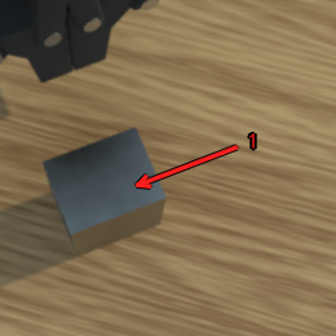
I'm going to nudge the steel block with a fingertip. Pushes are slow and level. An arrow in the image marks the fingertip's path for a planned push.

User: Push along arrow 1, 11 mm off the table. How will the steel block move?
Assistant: It slides along with almost no turn.
